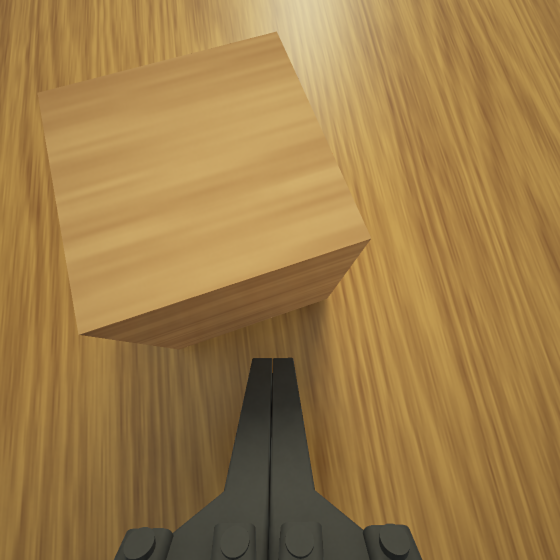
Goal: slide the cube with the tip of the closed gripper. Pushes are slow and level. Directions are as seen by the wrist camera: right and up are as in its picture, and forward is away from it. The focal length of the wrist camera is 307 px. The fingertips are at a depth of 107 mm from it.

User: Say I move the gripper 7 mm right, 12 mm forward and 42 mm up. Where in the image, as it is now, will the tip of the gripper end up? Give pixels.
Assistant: [293, 265]

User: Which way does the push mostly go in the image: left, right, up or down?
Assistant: up

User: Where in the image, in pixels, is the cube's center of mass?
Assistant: [218, 221]

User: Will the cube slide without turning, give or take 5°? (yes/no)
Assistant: no

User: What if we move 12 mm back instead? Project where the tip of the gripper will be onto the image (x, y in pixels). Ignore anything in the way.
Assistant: [272, 396]
